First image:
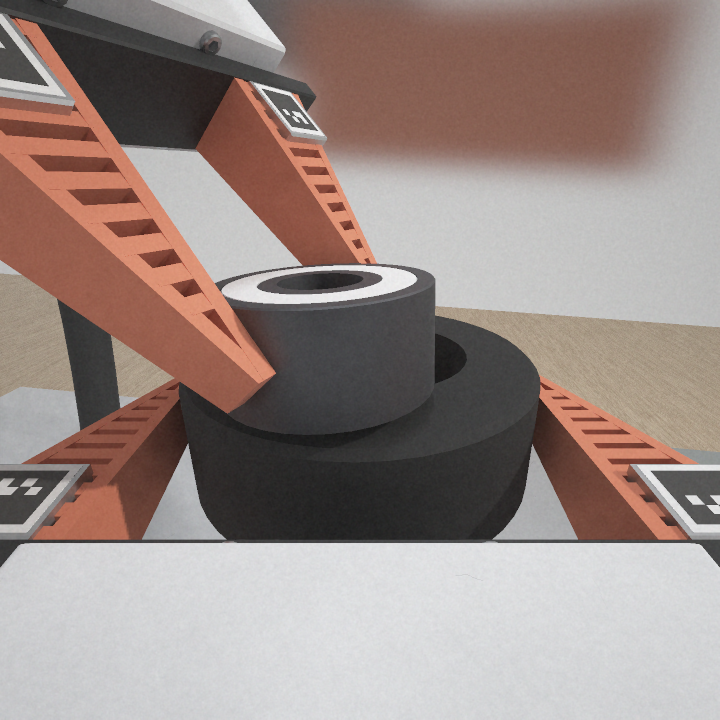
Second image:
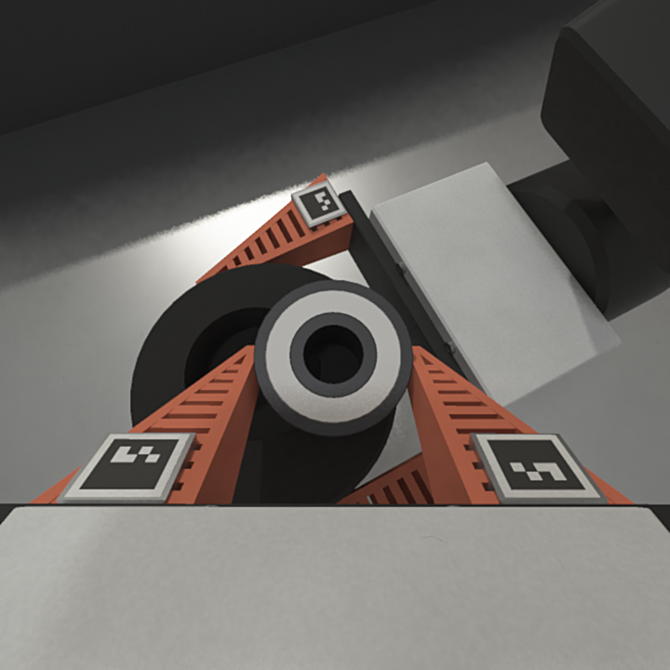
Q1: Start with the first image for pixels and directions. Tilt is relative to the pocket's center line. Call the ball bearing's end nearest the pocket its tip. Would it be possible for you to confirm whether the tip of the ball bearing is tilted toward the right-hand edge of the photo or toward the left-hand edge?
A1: It is tilted toward the right-hand edge.
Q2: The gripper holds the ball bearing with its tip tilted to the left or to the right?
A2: The tip is tilted to the right.
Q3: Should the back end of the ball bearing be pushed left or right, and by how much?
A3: Right, 2°
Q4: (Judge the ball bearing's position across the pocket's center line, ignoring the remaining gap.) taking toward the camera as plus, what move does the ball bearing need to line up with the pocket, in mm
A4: -23.3 mm
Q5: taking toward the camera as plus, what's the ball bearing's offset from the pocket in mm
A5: +23.3 mm
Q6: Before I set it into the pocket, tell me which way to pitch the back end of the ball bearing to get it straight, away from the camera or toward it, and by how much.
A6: Toward the camera by 2°
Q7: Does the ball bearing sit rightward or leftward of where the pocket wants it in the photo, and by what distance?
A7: Leftward, 11.8 mm
